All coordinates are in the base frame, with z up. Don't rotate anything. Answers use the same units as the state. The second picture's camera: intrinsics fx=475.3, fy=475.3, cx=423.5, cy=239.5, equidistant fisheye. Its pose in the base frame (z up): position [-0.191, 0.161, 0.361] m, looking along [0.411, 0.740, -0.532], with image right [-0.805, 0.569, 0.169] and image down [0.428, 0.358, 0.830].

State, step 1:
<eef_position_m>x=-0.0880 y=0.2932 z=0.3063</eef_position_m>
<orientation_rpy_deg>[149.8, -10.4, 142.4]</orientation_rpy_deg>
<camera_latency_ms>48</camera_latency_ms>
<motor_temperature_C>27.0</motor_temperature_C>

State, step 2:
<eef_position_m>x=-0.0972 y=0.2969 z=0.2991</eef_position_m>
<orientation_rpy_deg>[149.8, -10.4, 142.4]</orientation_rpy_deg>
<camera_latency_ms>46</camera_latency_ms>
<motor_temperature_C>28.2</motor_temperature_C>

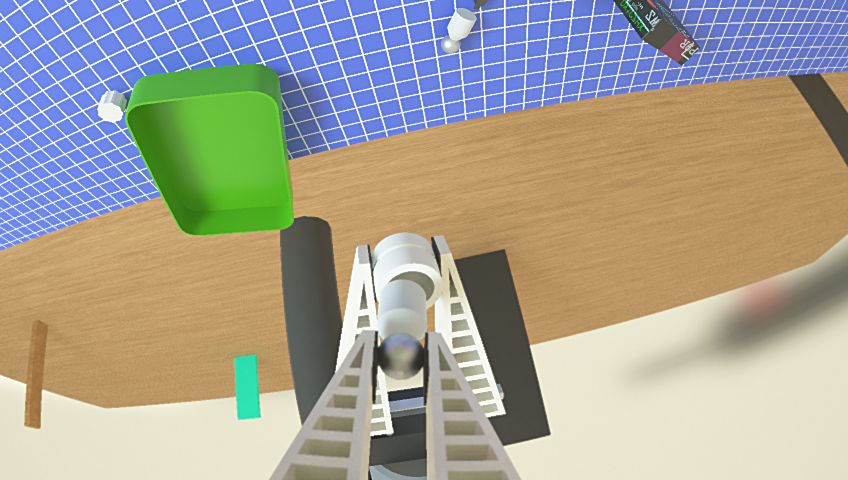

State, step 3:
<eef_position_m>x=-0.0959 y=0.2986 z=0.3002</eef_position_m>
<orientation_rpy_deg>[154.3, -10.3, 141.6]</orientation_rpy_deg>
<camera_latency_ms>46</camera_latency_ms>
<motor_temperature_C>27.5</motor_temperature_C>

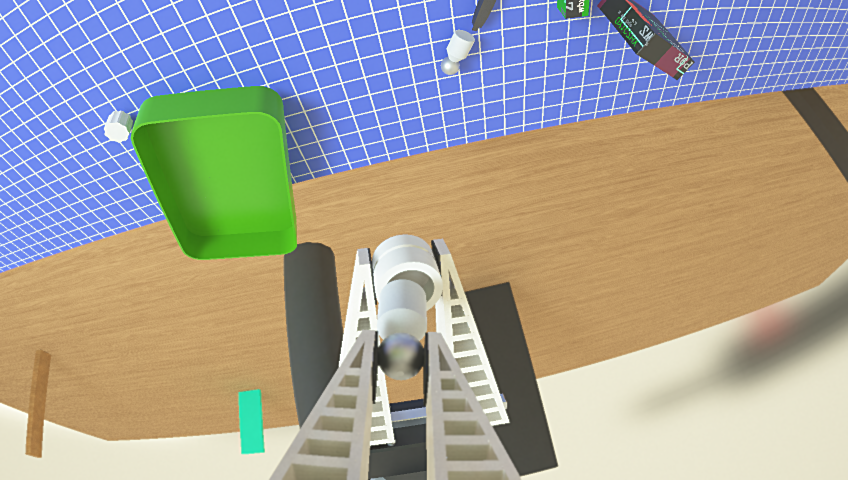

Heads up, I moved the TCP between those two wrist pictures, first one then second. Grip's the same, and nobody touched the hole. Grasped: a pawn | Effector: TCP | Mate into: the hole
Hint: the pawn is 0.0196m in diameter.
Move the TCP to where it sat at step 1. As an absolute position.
x=-0.0880 y=0.2932 z=0.3063
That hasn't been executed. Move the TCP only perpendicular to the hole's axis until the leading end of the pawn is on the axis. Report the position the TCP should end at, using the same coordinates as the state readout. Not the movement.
x=-0.0995 y=0.2993 z=0.2994
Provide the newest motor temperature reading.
27.5 C
